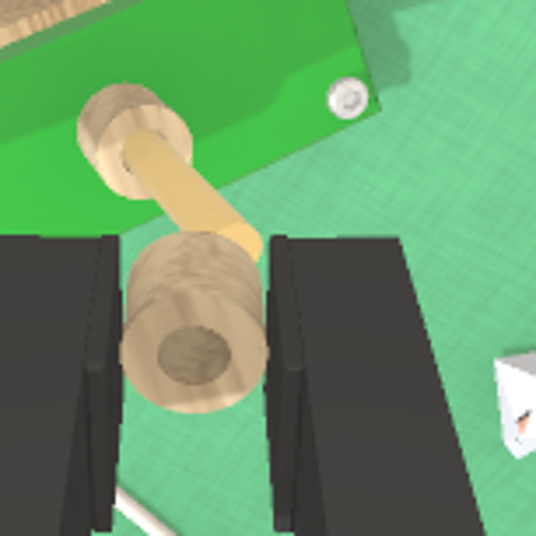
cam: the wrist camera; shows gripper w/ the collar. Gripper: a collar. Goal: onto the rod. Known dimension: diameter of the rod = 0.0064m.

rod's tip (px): (235, 249)
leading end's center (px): (194, 287)
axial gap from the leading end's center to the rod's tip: 9.7 mm
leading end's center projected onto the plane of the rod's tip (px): (167, 252)

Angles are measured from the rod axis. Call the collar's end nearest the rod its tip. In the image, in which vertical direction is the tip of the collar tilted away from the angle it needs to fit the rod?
Up

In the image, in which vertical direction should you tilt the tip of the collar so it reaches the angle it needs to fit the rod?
Down

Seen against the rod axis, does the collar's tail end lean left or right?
left

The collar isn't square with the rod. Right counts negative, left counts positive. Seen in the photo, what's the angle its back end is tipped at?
18°
